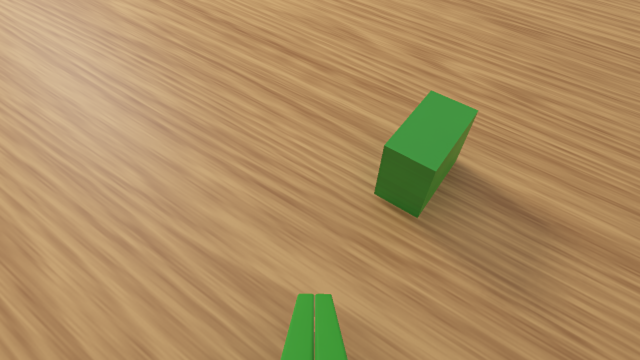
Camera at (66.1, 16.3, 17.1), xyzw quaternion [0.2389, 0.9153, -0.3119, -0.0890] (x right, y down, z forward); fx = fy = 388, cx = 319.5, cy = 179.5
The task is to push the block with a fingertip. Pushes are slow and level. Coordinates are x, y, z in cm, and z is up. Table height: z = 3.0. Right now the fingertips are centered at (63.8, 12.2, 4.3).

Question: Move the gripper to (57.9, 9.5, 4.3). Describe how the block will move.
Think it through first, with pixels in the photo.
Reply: The push goes from (314, 301) to (405, 180).
In the photo, it goes mostly up.
The center of mass is at (424, 153). Projected to the push's height, it's at (422, 158).
The push's line passes through the center of mass.
Pushing up, through the center of mass, slides it with almost no turn.
Answer: It slides along with almost no turn.
